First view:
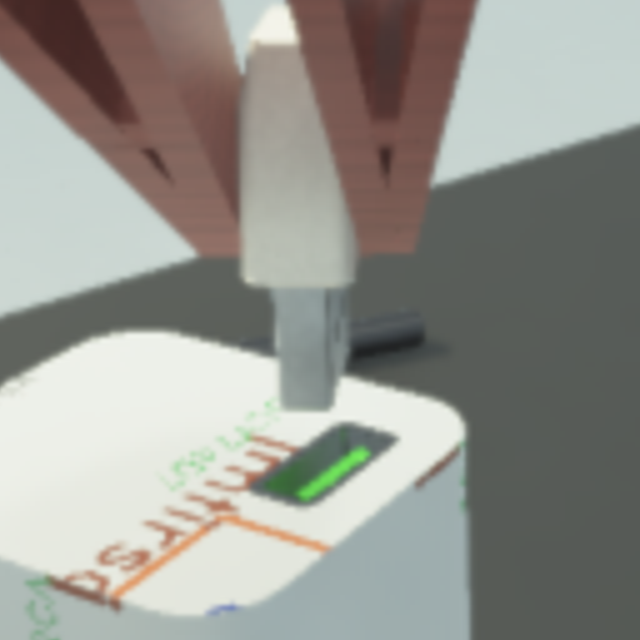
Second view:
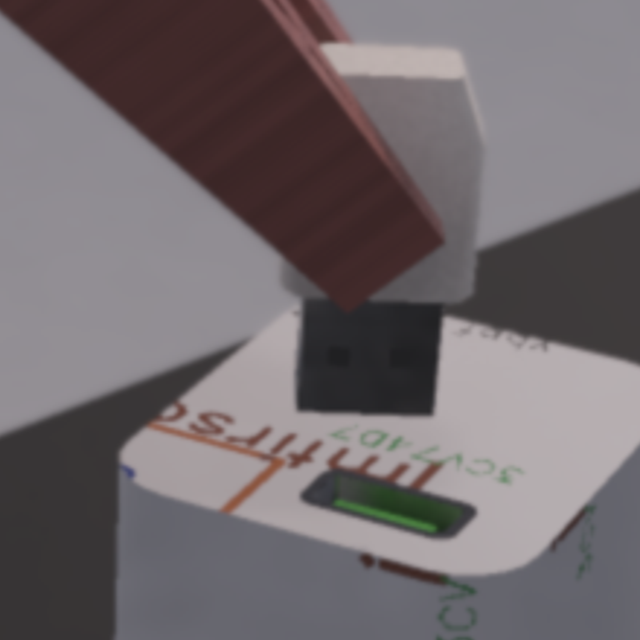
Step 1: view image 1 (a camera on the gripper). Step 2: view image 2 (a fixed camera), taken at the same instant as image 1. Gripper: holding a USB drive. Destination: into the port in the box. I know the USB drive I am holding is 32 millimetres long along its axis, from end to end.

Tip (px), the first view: x=315, y=380
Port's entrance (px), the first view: x=325, y=463
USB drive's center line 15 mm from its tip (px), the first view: x=308, y=219
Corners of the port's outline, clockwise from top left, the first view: x=258, y=488, x=343, y=426, x=389, y=439, x=306, y=502
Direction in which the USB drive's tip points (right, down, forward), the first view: [-0.01, 0.94, 0.33]
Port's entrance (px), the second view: x=388, y=504
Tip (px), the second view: x=363, y=404
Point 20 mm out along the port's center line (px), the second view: x=401, y=296
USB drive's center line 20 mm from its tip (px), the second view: x=380, y=192
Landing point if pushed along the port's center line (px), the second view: x=357, y=503
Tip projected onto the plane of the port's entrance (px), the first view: x=321, y=478

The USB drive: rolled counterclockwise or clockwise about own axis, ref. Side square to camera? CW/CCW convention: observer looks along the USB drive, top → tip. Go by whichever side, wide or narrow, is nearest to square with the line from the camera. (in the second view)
Counterclockwise

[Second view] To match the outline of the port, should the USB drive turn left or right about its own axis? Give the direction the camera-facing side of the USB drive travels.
Left

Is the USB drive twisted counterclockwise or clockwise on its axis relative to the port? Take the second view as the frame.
Counterclockwise

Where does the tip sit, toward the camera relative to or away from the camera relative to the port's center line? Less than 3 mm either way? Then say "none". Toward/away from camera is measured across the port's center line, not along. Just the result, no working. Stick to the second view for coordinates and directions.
none
